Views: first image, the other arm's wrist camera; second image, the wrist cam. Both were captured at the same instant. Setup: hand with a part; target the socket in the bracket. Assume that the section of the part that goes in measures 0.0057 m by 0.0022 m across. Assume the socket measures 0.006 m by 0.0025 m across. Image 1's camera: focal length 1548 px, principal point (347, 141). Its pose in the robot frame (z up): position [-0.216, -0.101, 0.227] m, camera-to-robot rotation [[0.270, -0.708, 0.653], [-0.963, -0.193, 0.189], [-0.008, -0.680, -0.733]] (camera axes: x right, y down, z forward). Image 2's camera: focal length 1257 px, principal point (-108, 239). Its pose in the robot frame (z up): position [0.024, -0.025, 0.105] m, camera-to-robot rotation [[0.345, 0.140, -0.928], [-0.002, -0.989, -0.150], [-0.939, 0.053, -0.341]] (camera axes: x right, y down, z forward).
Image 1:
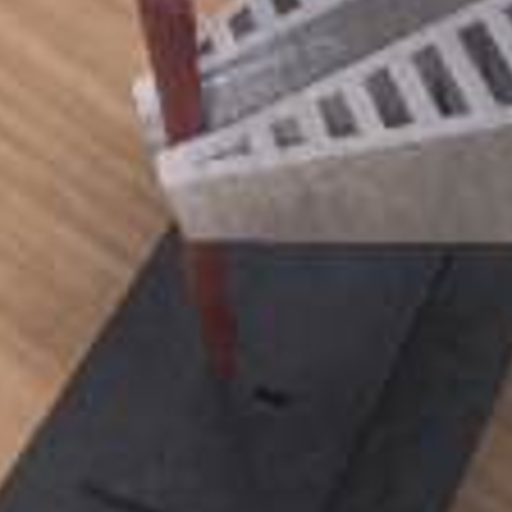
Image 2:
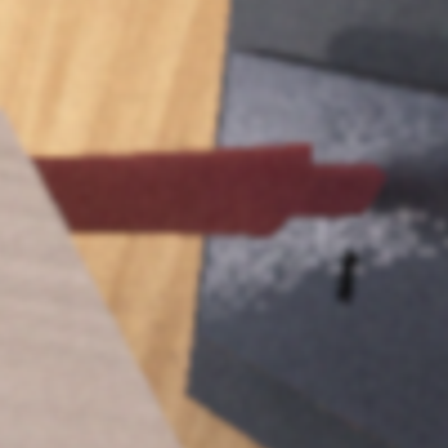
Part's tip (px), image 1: (222, 367)
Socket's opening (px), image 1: (272, 397)
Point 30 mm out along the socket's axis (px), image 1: (263, 285)
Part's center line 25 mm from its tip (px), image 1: (207, 272)
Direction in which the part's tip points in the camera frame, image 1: [0.03, 0.69, 0.73]
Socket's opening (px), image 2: (347, 276)
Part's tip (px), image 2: (369, 190)
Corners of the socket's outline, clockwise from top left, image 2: (343, 246), (359, 253), (351, 307), (335, 299)
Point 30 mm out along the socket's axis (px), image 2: (99, 296)
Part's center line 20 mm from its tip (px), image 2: (205, 192)
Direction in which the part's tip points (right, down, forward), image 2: [0.94, -0.03, 0.35]
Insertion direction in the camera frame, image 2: [0.94, -0.05, 0.34]
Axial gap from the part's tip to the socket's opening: 0.000 m
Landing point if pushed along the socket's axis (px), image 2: (373, 189)
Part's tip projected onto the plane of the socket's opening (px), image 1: (222, 368)
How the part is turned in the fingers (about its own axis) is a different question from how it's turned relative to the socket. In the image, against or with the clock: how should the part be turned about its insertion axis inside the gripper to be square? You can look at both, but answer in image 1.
with the clock
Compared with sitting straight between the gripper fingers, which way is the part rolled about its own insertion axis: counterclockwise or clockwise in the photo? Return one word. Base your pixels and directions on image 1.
counterclockwise
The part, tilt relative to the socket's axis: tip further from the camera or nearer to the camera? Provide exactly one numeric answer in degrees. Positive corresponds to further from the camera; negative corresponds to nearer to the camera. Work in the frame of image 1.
-1
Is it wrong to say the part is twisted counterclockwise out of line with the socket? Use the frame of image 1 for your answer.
Yes
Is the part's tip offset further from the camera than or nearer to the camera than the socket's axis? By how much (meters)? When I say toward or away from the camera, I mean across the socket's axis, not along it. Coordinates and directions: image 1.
0.007 m further
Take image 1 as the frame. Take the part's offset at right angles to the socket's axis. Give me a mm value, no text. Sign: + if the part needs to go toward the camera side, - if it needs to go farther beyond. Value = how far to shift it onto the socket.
7
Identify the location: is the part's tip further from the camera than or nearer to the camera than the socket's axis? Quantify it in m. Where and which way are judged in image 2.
0.005 m nearer
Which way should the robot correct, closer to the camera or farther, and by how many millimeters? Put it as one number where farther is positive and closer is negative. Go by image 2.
+5 mm
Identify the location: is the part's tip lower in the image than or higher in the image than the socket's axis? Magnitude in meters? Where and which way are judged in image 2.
0.009 m higher
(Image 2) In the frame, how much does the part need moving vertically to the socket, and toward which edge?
9 mm, toward the bottom edge
